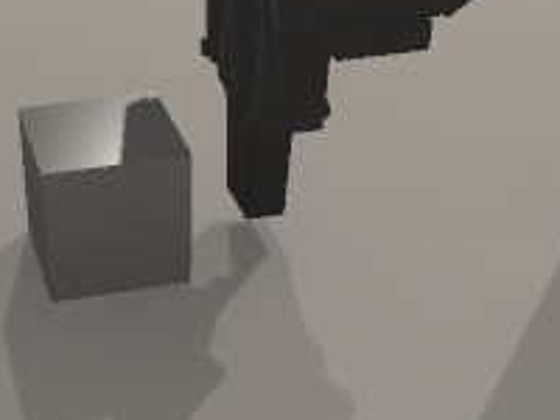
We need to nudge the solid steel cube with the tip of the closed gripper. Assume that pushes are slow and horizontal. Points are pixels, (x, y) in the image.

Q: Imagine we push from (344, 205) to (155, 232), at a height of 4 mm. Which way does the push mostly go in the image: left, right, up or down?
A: left

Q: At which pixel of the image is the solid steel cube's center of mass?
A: (104, 194)

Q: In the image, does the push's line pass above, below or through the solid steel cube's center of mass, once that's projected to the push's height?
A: Through it

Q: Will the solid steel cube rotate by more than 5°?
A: No
